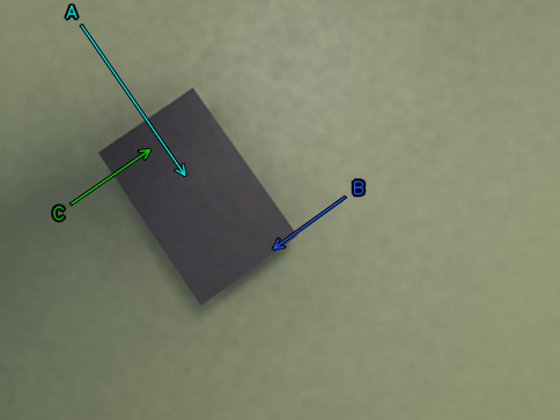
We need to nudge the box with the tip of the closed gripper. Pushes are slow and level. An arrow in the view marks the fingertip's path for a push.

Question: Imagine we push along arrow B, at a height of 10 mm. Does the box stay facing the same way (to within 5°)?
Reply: No
